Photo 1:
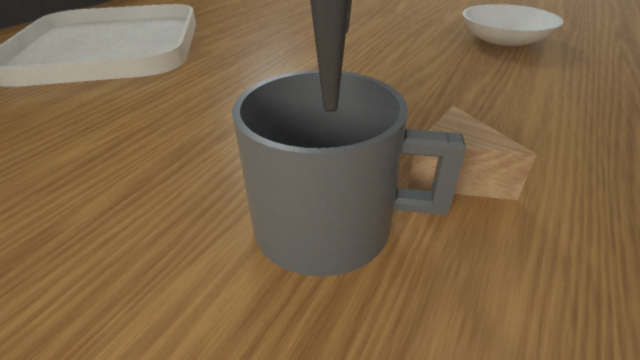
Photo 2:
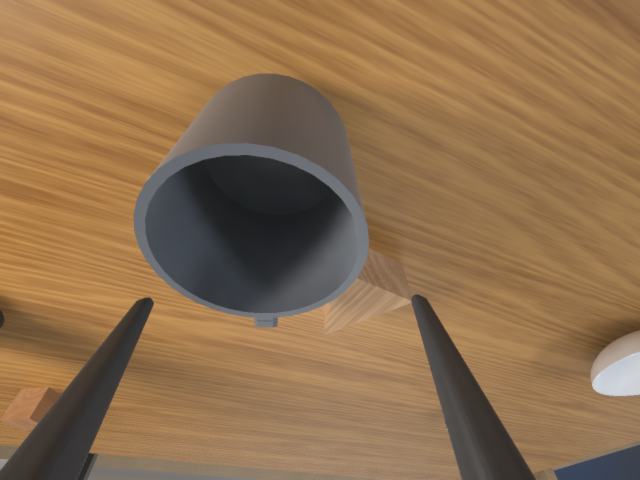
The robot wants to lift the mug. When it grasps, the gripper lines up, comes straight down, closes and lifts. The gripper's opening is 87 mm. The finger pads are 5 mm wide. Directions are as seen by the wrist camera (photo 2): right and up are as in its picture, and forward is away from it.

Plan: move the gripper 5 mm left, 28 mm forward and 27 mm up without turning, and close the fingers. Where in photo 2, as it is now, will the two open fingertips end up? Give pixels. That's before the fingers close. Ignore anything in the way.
[176, 224] and [380, 223]

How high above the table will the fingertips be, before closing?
52 mm

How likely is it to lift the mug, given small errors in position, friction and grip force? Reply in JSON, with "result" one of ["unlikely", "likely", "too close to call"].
{"result": "unlikely"}

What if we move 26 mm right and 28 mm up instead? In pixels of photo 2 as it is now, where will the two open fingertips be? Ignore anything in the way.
[231, 218] and [488, 217]

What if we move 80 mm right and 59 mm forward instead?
[365, 278] and [529, 277]

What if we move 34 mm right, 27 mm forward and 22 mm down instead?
[267, 339] and [472, 337]

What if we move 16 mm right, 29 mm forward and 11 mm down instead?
[227, 312] and [428, 310]
